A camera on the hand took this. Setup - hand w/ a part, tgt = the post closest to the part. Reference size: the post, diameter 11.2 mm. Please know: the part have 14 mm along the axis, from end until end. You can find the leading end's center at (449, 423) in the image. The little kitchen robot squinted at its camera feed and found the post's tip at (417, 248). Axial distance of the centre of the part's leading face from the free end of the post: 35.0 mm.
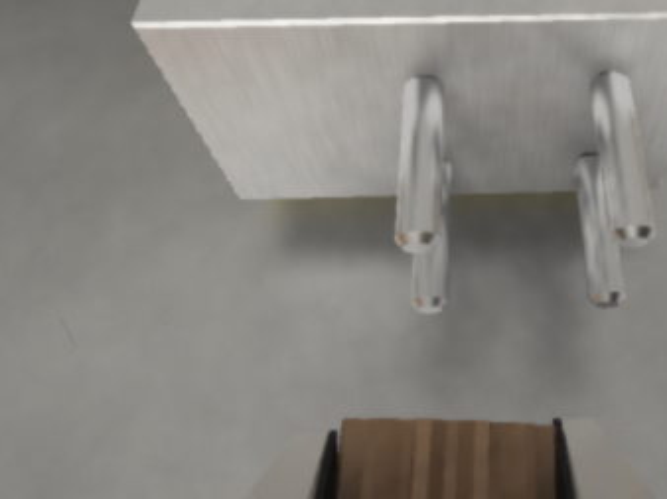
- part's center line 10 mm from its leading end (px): (446, 485)
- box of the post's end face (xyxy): [402, 243, 432, 253]
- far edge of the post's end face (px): (417, 253)
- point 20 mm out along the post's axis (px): (413, 343)
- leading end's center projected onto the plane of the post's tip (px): (451, 245)

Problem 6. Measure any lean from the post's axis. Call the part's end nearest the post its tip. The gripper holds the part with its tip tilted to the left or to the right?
The tip is tilted to the right.

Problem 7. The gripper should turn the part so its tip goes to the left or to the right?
So the tip goes to the left.

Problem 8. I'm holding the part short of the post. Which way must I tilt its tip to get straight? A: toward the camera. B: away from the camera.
B

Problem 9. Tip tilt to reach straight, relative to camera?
7° away from the camera.
